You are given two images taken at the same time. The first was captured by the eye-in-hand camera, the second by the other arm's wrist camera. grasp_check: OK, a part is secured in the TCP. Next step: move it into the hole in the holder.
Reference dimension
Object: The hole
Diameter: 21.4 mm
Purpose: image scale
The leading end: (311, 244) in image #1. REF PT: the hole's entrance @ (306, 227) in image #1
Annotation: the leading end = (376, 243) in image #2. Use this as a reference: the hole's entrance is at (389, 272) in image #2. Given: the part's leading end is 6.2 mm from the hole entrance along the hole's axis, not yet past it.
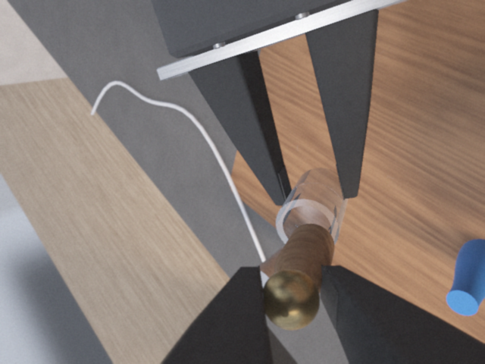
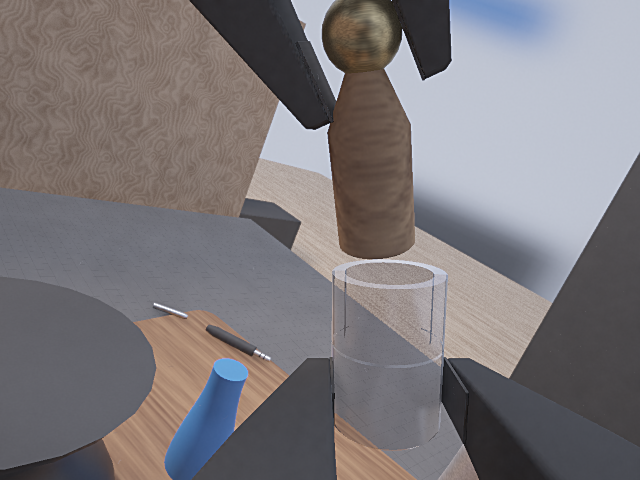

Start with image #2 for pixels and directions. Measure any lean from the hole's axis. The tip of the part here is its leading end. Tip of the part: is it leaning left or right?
Right.

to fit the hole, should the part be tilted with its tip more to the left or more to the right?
left

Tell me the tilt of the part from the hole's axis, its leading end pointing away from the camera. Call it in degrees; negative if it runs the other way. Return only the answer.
13

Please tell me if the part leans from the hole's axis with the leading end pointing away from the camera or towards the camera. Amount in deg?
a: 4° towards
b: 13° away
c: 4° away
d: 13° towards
b

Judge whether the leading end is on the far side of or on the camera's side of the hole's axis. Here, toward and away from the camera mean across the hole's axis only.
far side

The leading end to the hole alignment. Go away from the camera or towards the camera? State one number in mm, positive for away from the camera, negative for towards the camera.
-4.4

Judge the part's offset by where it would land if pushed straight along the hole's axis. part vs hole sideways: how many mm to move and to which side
3.1 mm, right
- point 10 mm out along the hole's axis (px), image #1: (301, 240)
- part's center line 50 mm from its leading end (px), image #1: (289, 301)
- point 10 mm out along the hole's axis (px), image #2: (390, 231)
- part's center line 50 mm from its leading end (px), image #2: (360, 23)
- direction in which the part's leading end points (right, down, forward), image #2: [0.11, 0.91, 0.39]
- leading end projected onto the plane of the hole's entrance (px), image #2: (376, 267)
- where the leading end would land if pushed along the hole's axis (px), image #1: (314, 237)
